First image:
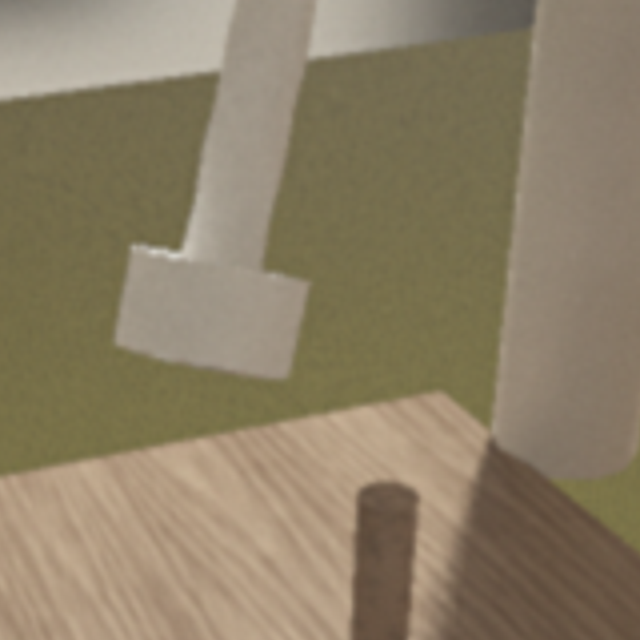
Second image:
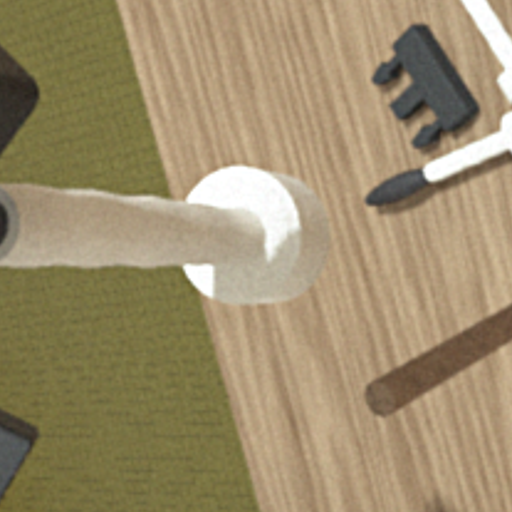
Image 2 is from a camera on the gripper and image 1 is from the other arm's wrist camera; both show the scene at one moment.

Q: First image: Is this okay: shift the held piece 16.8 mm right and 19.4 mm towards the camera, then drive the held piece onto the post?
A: Not yet. Tilt the held piece's tail end 12.3° left and 19.9° towards the camera, pivoting on its leading end. Then make that move, and slide it straight on.
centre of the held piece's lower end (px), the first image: (200, 359)
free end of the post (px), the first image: (387, 496)
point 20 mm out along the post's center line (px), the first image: (401, 265)
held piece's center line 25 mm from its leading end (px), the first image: (258, 89)
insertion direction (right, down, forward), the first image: [0.06, 0.84, 0.54]
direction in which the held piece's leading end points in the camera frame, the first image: [-0.19, 0.95, 0.24]
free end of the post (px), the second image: (379, 399)
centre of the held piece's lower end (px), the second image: (272, 237)
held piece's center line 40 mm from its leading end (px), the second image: (81, 228)
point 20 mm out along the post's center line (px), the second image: (276, 459)
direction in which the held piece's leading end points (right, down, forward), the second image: [0.27, 0.00, 0.96]
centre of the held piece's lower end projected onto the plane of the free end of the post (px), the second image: (292, 231)
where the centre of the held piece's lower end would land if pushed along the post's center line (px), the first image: (201, 396)
